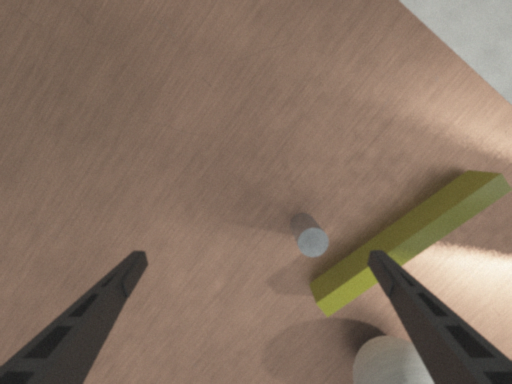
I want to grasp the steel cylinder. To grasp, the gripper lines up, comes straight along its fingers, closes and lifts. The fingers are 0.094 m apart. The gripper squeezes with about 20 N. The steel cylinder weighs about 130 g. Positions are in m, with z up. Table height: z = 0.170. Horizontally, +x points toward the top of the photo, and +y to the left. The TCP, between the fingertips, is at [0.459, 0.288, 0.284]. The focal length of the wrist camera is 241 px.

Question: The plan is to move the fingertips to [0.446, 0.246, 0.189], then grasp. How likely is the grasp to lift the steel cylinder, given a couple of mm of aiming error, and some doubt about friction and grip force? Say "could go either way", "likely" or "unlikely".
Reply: likely

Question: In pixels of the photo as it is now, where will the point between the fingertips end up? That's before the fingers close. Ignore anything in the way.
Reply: [308, 220]
